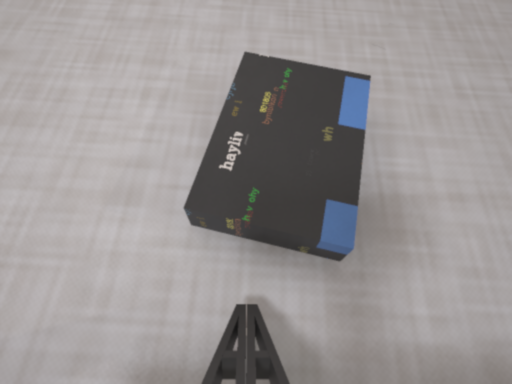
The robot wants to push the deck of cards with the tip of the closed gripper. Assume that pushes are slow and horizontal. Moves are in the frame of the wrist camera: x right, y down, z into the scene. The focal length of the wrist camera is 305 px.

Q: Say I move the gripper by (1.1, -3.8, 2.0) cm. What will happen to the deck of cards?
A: It slides along with almost no turn.
